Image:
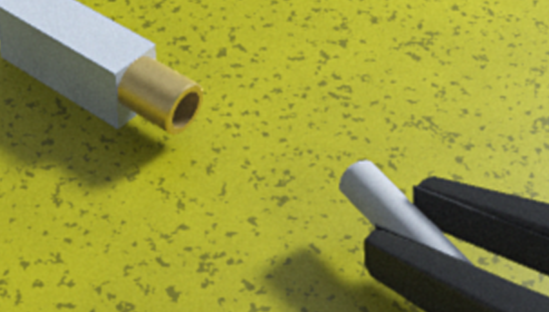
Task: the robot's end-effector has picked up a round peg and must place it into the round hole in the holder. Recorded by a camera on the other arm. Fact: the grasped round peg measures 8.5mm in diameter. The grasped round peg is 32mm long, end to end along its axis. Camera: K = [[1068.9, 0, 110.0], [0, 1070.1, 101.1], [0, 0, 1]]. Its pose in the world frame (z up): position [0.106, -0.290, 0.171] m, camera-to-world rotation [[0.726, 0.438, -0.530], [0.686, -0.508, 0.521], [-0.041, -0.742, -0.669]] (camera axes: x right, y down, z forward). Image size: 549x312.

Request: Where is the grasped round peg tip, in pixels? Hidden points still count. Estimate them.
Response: (352, 174)
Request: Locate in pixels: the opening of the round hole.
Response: (185, 109)
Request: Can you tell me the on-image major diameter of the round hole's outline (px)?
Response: 41
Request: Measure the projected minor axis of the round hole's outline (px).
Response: 20
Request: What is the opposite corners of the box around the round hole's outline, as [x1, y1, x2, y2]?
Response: [172, 91, 198, 128]
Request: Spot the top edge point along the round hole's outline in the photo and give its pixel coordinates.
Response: (196, 91)
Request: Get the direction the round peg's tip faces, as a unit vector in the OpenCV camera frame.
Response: [-0.48, -0.60, 0.64]
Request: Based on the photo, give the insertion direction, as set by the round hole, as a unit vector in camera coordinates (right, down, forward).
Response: [-0.73, -0.44, 0.53]
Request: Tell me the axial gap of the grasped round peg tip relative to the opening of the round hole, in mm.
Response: 40.0
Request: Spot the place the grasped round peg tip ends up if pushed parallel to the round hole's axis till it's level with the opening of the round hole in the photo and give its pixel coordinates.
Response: (200, 89)
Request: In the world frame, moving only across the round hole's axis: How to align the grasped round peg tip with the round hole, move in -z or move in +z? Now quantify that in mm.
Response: 2.8 mm -z
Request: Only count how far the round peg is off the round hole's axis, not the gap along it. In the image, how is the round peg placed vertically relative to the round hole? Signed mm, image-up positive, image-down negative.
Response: +5.6 mm
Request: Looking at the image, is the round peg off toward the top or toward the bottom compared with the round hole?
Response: It's off toward the top of the image.
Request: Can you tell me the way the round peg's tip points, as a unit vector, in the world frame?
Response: [-0.95, 0.30, 0.03]
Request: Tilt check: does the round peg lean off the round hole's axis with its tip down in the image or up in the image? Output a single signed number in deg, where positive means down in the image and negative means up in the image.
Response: -14.6
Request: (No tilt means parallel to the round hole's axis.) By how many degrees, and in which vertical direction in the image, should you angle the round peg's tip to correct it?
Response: 14.6° down
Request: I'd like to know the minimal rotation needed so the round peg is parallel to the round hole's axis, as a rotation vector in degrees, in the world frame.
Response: [0, -2, 18]
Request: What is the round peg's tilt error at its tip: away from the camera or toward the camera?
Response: The tip is off by 10.3° away from the camera.
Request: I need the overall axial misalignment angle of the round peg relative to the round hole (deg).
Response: 17.8
